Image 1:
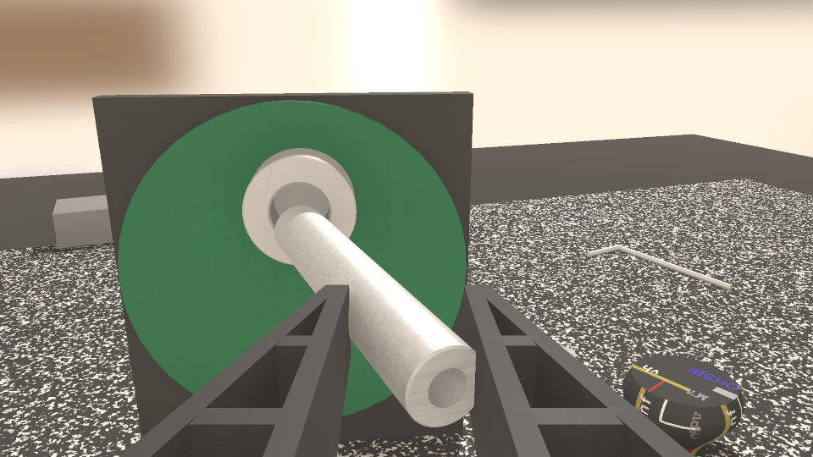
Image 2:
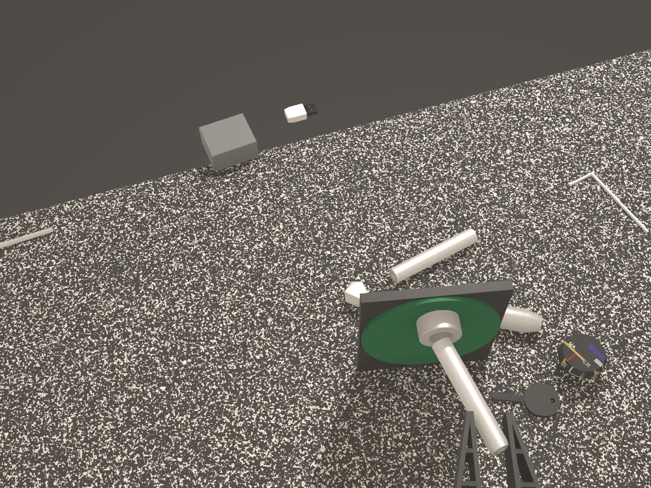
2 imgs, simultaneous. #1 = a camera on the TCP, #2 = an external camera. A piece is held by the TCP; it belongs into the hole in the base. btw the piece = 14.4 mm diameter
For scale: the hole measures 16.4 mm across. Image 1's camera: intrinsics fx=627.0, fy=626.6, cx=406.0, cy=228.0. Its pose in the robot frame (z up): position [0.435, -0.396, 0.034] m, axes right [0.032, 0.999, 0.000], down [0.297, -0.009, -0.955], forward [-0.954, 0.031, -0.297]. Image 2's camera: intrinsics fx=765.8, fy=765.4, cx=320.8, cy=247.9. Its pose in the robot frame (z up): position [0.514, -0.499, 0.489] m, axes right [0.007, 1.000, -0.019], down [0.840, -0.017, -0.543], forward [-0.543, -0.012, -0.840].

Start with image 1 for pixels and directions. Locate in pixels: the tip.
(300, 230)

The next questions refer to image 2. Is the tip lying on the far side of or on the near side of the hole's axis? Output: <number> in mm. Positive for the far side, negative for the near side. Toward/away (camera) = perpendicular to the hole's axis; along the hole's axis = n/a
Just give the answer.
+4

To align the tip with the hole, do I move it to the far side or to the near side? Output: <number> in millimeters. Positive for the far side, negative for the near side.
-4

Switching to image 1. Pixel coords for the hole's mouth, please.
(299, 212)

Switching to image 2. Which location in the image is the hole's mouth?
(440, 337)

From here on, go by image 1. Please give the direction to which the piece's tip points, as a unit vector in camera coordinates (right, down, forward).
[-0.41, -0.28, 0.86]

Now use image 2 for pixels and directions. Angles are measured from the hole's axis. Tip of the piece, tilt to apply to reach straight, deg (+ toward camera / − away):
-4°

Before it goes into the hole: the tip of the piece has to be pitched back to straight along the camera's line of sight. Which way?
Away from the lens

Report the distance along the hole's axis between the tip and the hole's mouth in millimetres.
2 mm

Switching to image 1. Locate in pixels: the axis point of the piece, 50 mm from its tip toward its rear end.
(365, 300)

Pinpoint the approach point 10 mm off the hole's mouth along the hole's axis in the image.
(298, 223)

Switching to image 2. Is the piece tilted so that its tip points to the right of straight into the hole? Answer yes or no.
no

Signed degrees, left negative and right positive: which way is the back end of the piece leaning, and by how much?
+17°

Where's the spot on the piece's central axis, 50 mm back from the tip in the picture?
(474, 403)

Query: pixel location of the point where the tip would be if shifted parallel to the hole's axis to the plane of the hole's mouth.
(440, 340)

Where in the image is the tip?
(440, 343)

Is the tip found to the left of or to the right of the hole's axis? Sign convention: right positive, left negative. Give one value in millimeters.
-1

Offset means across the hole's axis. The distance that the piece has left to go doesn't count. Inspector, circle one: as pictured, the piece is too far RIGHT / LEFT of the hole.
Left

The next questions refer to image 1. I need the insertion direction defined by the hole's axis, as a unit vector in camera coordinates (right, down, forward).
[-0.11, -0.30, 0.95]

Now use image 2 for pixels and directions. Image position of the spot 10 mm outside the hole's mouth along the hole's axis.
(443, 350)

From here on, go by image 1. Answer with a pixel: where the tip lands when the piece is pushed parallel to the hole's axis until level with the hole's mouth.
(300, 228)

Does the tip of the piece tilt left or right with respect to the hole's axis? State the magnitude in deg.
left, 18°
